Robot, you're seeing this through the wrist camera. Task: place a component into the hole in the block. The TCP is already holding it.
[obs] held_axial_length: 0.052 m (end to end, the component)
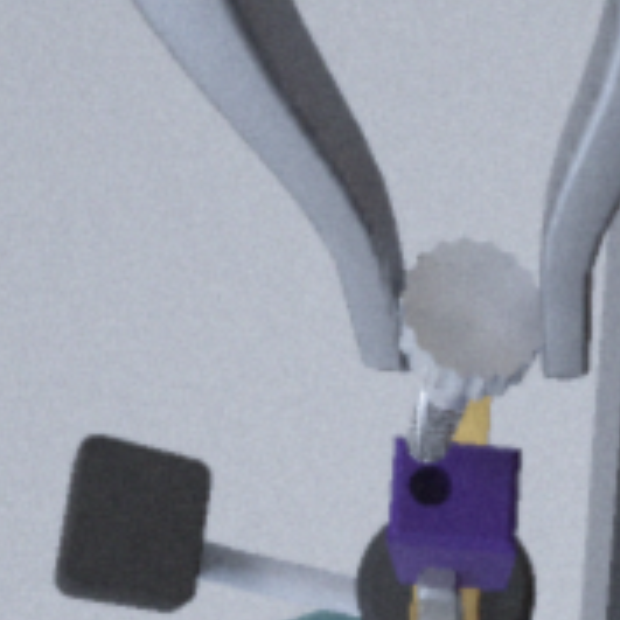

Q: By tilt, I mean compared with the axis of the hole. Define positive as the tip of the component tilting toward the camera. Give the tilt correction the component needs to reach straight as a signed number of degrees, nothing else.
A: 2

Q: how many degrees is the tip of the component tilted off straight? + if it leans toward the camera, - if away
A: -2°

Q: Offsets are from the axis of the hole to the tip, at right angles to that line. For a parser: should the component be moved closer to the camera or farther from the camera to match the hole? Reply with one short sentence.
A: It should be moved closer to the camera.

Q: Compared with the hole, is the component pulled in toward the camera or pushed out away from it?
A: Pushed out

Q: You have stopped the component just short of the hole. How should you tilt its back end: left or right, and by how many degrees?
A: Left, 9°

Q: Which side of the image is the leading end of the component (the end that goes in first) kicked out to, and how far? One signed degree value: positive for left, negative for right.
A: 9°
